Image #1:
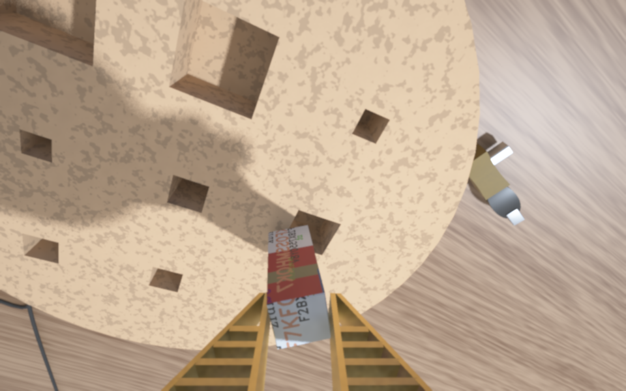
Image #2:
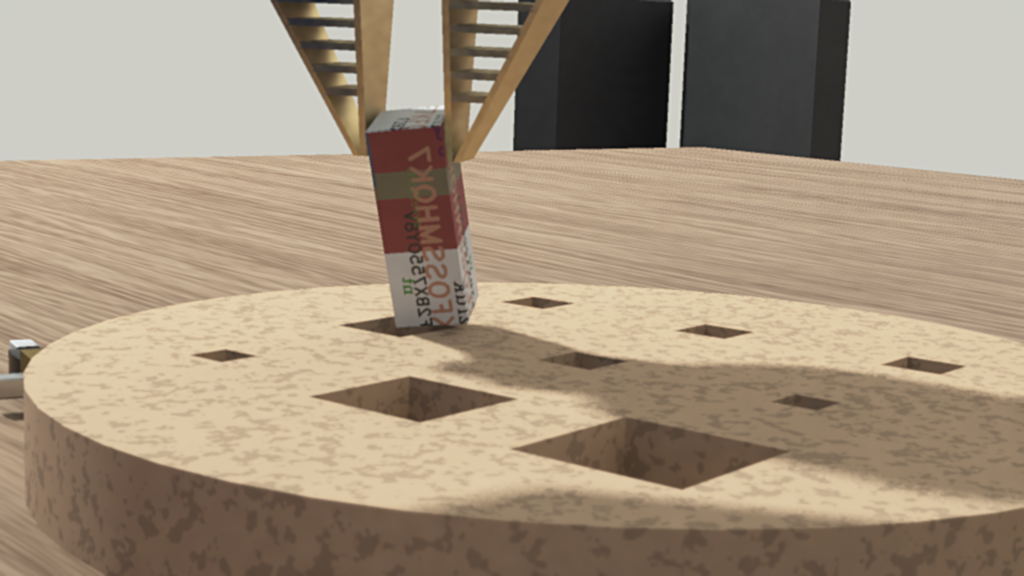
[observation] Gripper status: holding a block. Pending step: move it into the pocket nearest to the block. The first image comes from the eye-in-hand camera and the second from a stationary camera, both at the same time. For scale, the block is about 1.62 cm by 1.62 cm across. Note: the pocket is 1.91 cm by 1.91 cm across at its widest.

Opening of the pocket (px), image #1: (310, 233)
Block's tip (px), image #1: (291, 245)
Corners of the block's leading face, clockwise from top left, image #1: (268, 232), (307, 224), (313, 258), (275, 265)
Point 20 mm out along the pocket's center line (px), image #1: (312, 269)
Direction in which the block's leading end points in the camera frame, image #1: [-0.12, -0.32, 0.94]
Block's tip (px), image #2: (438, 312)
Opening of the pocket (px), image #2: (398, 326)
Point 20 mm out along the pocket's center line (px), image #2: (400, 237)
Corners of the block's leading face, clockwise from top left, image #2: (409, 301), (479, 296), (468, 324), (396, 328)
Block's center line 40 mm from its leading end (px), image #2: (412, 141)
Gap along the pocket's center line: 3 mm
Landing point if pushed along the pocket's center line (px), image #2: (437, 326)
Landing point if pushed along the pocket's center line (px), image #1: (291, 240)

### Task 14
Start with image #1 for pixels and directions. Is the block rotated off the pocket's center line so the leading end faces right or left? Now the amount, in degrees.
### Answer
Left, 5.2°

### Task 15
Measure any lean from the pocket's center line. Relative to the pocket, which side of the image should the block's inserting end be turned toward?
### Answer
Right

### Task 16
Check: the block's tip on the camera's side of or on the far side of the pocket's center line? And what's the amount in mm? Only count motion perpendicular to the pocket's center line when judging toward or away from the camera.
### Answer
Far side, 4 mm

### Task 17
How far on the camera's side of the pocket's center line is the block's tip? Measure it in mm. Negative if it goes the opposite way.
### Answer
-4

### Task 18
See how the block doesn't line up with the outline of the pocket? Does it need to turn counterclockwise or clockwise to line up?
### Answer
clockwise

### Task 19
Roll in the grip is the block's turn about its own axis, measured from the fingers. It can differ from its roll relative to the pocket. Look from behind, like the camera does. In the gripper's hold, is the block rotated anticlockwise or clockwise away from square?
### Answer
It's rotated anticlockwise by 9.8 degrees.

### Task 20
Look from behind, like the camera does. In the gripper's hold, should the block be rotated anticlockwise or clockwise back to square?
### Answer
It should be rotated clockwise by 9.8 degrees.

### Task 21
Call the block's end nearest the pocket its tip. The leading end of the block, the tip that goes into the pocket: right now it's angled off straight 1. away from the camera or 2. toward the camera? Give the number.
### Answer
1

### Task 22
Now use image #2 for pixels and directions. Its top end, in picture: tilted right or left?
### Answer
left

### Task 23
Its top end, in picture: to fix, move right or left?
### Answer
right
